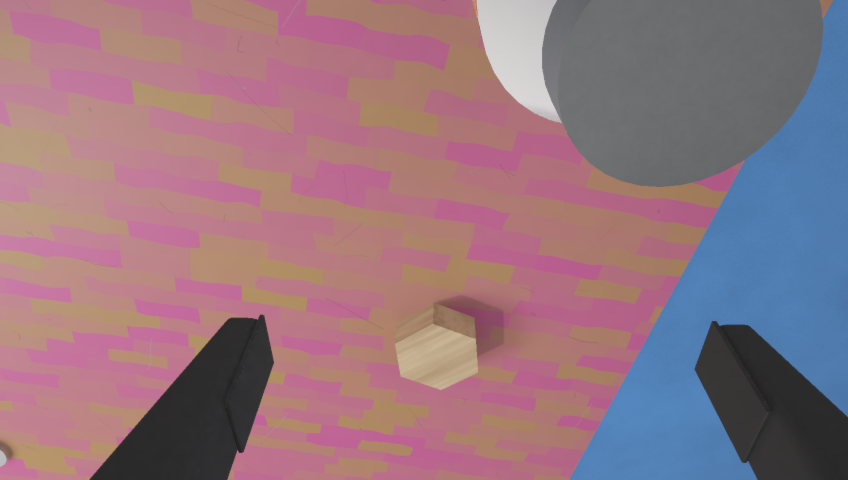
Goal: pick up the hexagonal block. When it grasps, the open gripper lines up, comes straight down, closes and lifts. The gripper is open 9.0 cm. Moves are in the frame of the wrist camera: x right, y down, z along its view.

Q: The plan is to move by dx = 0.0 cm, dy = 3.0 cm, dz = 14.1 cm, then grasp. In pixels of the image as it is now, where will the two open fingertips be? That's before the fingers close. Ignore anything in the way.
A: (354, 350) and (549, 353)

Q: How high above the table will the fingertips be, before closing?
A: 0.7 cm

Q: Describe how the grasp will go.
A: It's held firmly, and lifts cleanly.
